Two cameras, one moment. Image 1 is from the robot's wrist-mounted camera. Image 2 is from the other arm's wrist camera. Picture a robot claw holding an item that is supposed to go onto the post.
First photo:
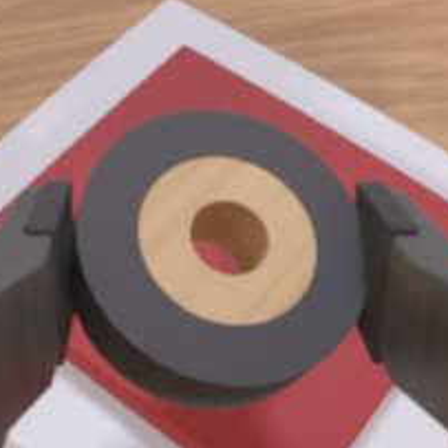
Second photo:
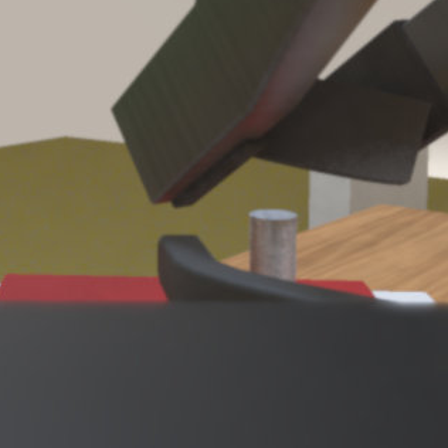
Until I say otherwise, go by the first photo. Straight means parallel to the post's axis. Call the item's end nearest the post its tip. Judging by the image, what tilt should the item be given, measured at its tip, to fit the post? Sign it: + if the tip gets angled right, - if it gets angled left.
13.1°

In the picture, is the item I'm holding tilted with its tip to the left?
Yes

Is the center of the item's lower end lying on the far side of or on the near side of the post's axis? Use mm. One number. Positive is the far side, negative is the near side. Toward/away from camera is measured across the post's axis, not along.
-16.8

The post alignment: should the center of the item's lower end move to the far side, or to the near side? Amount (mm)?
16.8 mm to the far side

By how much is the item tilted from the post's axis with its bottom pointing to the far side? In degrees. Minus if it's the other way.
3.4

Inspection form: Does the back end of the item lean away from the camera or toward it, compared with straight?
The back end leans 3.4° toward the camera.

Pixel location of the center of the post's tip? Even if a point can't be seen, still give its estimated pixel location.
[273, 252]

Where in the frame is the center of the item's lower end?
[204, 275]

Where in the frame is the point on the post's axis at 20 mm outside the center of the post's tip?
[286, 193]

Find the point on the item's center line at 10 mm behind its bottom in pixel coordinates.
[221, 250]

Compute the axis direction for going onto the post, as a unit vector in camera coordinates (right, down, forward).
[0.00, 0.51, 0.86]

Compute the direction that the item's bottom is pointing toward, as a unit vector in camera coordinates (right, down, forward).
[-0.21, 0.41, 0.89]

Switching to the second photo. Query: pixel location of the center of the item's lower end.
[275, 153]

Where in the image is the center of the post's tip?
[273, 214]

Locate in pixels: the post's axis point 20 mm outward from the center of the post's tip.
[274, 121]

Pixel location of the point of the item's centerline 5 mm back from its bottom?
[282, 127]

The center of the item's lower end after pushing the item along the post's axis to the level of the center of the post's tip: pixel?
[274, 238]

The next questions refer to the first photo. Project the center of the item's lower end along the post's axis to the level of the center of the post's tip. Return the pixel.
[200, 318]

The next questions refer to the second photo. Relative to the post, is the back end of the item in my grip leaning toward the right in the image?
Yes

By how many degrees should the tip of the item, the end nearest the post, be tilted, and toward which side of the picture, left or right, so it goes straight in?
12.6° to the right
